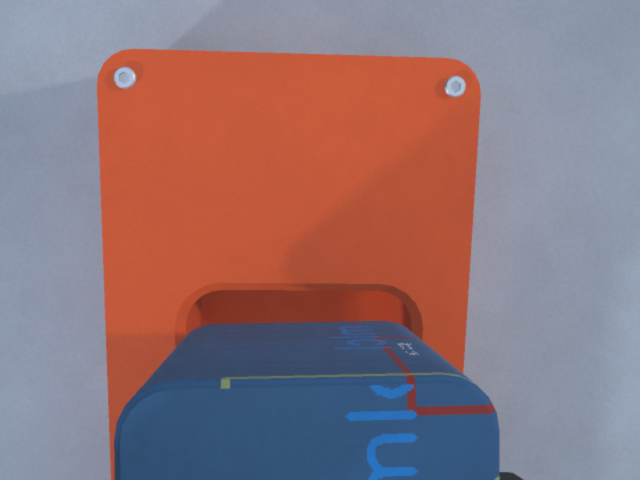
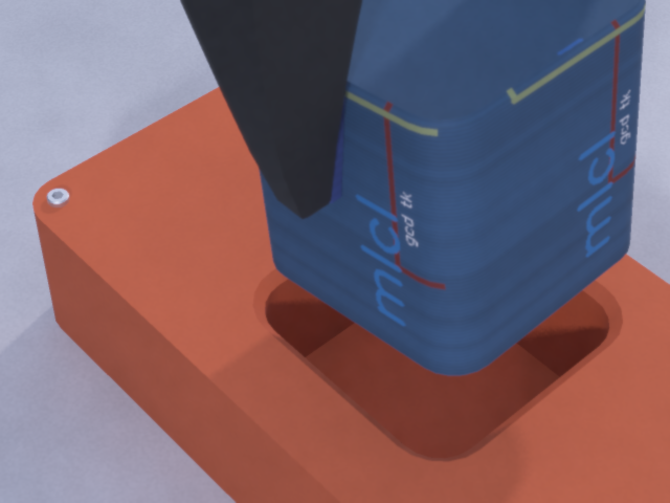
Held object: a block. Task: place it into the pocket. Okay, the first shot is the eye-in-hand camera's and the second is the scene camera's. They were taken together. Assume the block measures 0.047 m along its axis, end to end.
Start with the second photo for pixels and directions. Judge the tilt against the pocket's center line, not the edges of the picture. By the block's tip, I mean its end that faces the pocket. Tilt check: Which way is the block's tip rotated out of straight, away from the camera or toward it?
The tip is rotated 6° toward the camera.
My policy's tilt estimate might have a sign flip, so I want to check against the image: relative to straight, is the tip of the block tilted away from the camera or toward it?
The tip is tilted toward the camera.
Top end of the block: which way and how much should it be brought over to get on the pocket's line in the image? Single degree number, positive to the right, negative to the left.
7°
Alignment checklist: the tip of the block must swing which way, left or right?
left
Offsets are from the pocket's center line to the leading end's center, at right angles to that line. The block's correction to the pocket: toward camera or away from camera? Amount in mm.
Away from camera, 1.0 mm.
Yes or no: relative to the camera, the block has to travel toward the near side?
No
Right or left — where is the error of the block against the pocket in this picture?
Right
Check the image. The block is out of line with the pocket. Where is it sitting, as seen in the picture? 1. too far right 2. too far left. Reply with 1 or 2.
1
